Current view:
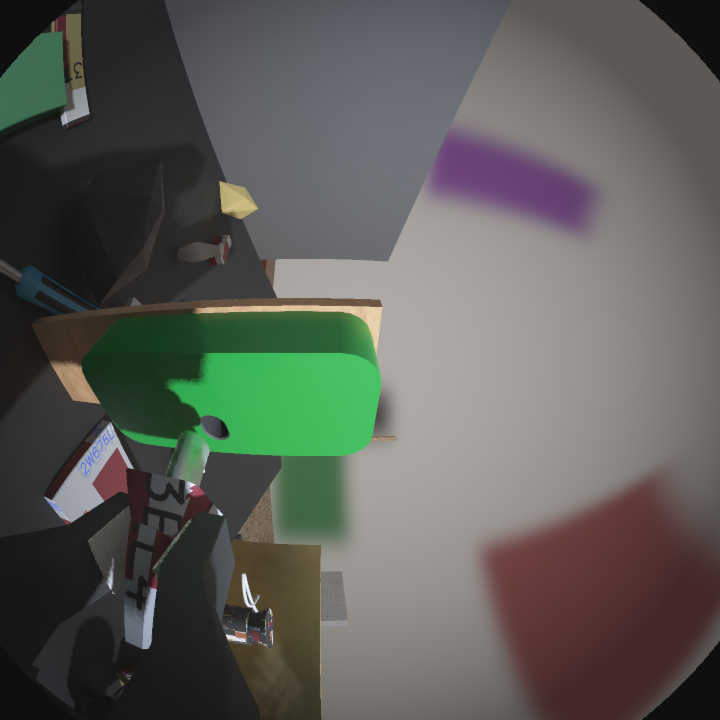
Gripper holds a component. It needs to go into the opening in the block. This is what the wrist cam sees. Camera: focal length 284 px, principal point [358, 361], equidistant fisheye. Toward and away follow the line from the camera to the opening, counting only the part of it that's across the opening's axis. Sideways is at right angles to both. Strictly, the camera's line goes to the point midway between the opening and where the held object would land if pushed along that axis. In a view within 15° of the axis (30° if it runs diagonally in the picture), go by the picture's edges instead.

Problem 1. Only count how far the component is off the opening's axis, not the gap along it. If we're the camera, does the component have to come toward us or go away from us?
away from us

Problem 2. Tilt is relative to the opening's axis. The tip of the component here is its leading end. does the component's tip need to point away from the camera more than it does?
yes

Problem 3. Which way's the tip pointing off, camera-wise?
Toward the camera.

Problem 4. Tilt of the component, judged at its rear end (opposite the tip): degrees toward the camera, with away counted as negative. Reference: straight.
-2°

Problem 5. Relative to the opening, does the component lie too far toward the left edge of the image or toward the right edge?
It lies too far toward the left edge.
